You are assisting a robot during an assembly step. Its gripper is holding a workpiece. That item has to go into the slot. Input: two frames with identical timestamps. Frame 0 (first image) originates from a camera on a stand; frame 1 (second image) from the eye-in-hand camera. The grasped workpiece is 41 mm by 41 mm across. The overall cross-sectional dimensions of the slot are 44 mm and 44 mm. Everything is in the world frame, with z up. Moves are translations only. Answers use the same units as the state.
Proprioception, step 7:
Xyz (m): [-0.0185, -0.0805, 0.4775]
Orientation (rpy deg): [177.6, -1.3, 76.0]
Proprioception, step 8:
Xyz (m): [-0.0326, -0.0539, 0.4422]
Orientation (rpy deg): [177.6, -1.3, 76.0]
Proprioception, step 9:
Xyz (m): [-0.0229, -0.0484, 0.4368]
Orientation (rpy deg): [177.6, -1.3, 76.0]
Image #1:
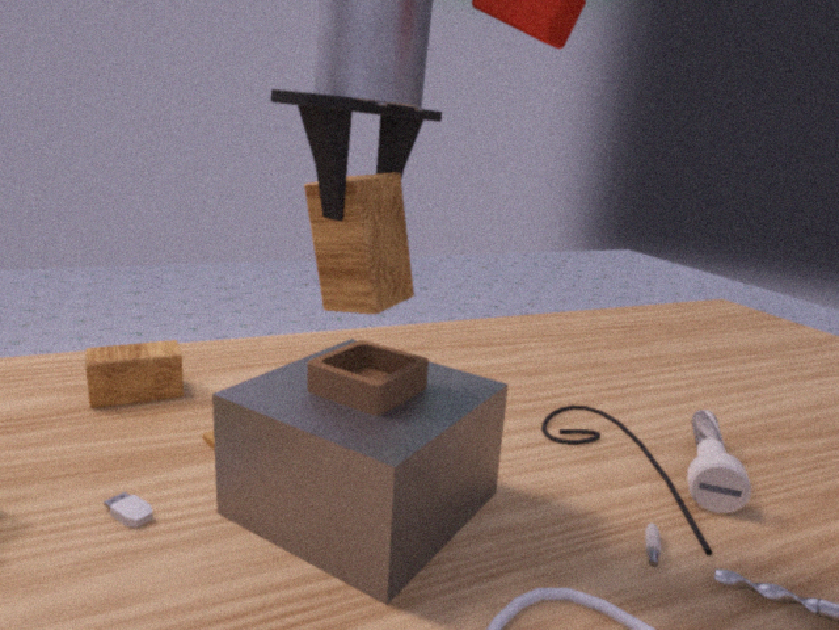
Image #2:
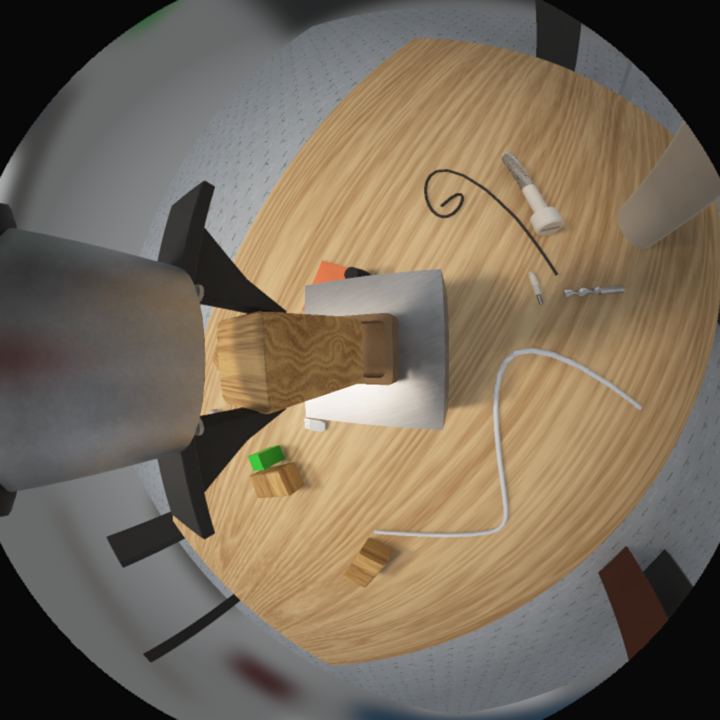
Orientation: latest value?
[177.6, -1.3, 76.0]

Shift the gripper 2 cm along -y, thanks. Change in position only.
[0.0000, -0.0200, 0.0000]

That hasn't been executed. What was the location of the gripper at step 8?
[-0.0326, -0.0539, 0.4422]
